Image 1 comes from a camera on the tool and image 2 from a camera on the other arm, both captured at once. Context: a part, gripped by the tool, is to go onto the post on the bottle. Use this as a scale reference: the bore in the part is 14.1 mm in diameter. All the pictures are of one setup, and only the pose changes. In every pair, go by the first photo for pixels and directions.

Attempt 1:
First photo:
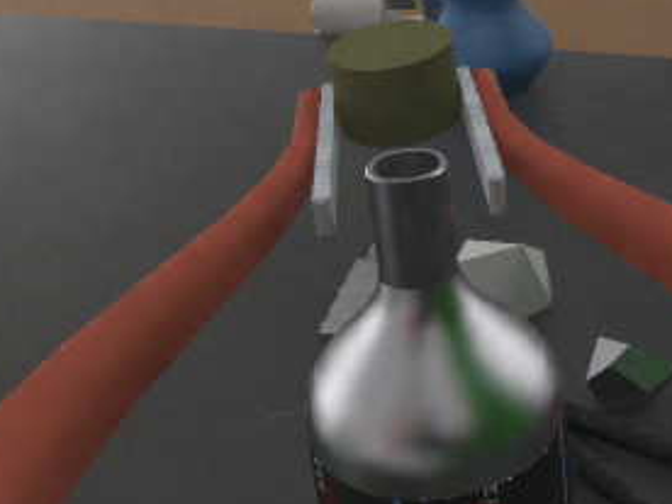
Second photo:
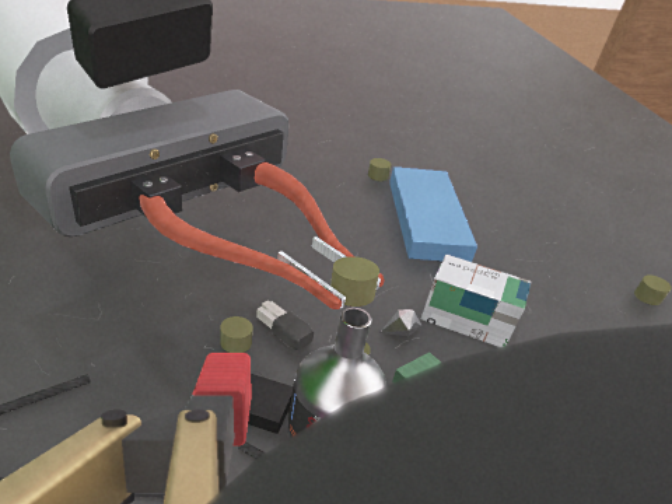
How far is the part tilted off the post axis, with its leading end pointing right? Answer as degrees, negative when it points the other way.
2
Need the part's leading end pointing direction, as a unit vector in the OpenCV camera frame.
[0.14, 0.93, 0.35]

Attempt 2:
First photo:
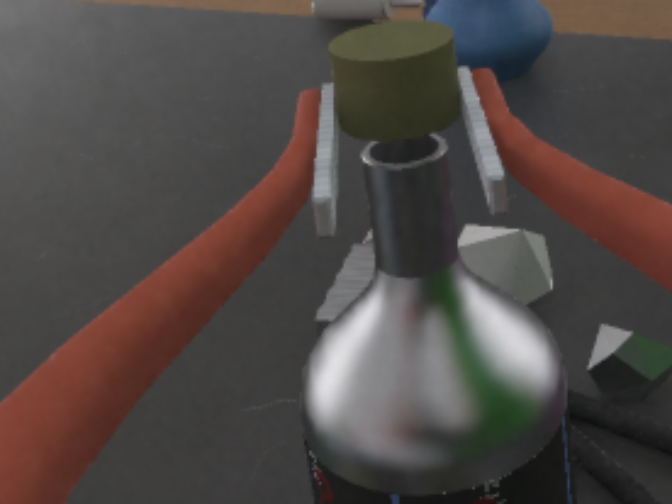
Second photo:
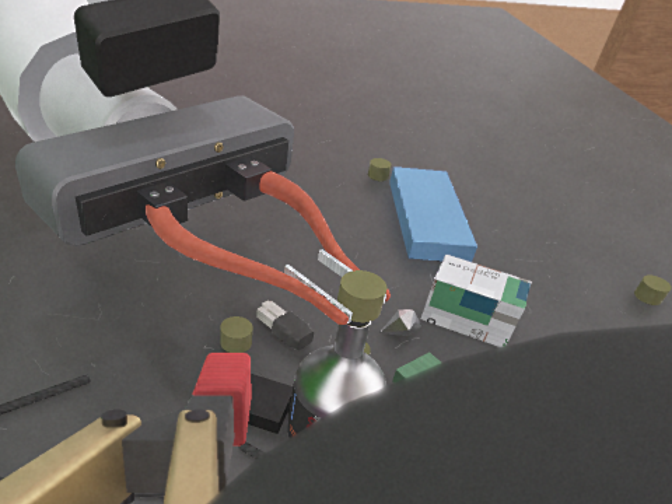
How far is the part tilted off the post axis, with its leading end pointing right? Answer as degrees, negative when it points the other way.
0
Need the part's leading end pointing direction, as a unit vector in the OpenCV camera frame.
[0.10, 0.96, 0.28]

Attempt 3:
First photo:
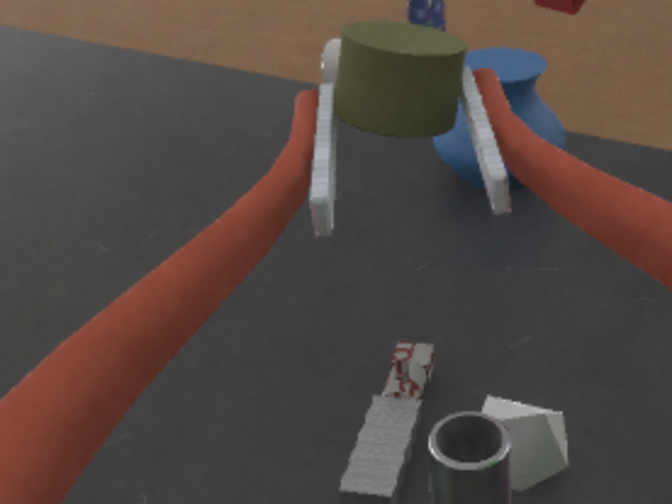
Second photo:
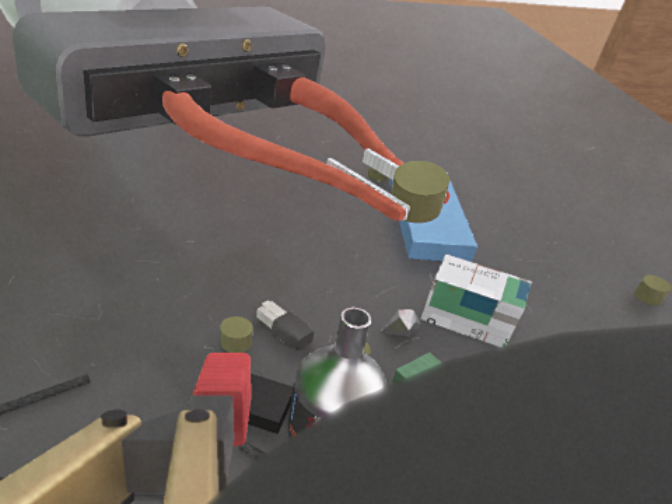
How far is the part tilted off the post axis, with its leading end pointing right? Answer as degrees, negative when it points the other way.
-10
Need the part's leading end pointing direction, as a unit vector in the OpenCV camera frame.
[-0.13, 0.97, 0.21]
